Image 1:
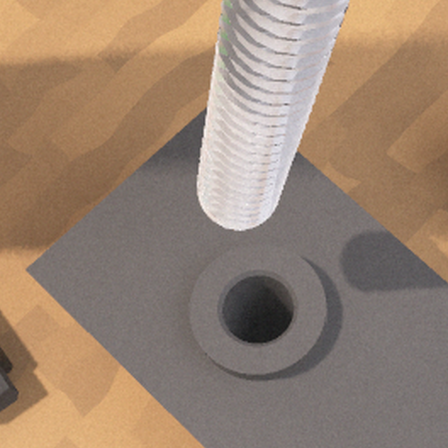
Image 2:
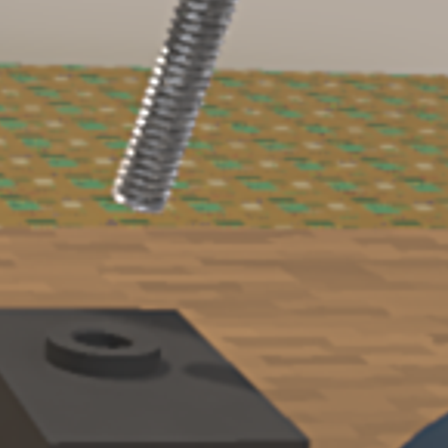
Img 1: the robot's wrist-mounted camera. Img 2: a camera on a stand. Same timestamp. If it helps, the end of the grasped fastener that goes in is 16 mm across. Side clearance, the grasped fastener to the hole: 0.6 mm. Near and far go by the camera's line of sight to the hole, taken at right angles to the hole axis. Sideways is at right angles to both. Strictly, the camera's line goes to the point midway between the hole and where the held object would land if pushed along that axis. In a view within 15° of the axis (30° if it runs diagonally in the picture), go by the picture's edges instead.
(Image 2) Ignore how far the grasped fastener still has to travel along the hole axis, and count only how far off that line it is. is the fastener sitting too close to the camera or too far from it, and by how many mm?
too far from the camera, 10 mm

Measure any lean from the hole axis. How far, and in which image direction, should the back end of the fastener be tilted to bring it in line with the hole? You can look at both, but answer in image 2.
13° to the left

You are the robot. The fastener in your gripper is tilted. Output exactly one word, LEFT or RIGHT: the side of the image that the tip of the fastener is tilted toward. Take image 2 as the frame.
LEFT

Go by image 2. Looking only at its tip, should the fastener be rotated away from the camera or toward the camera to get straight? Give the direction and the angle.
Toward the camera, 8°

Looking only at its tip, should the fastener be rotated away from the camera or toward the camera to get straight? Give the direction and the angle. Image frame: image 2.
Toward the camera, 8°

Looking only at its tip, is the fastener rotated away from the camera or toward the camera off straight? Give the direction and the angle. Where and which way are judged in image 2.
Away from the camera, 8°

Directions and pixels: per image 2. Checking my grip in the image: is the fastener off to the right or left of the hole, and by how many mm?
Right, 6 mm

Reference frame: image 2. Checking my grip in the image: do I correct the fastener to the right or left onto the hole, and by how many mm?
Left, 6 mm
